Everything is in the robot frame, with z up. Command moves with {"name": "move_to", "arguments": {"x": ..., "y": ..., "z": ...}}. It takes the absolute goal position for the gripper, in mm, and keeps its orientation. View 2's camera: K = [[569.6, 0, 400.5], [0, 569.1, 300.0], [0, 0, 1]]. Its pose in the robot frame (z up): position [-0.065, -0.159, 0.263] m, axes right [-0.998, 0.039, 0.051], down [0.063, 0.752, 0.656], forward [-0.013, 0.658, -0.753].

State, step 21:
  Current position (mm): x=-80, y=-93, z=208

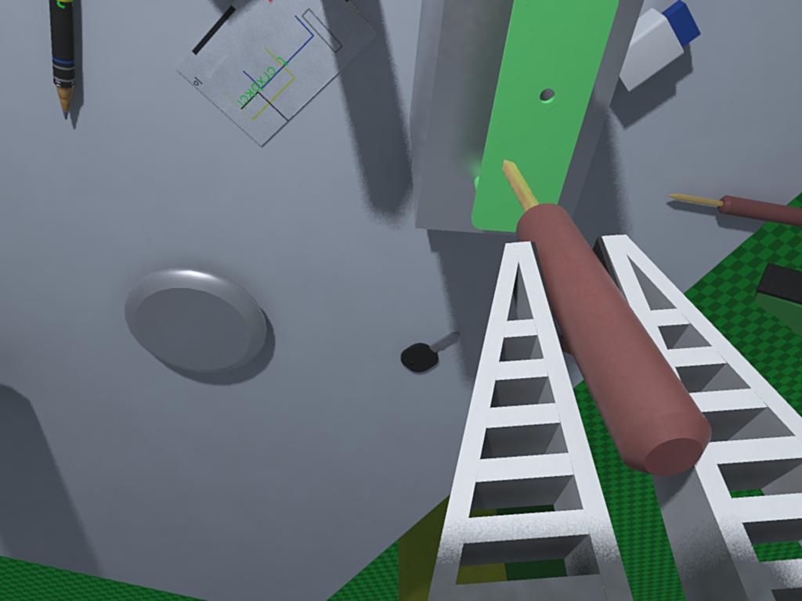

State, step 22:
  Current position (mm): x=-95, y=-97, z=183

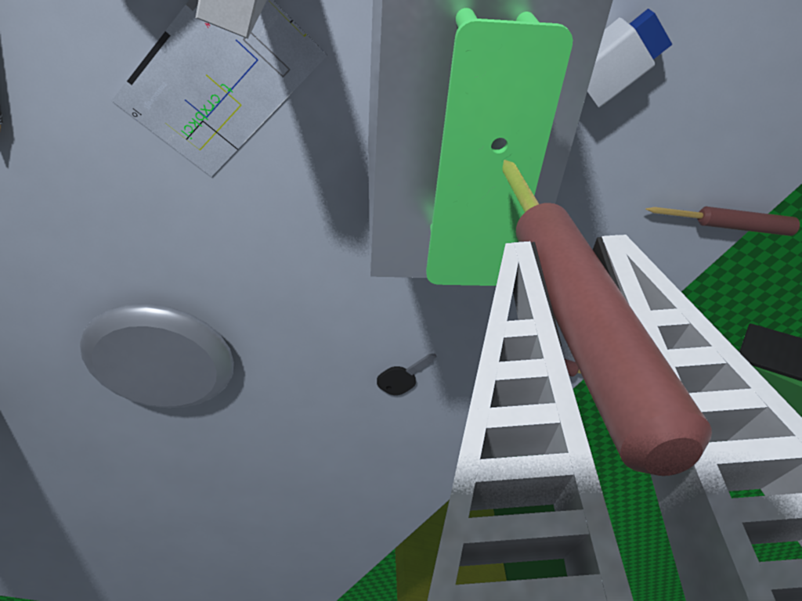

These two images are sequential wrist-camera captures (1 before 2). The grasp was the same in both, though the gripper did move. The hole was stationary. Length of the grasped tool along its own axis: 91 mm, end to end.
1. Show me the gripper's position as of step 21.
x=-80, y=-93, z=208
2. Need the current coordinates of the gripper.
x=-95, y=-97, z=183
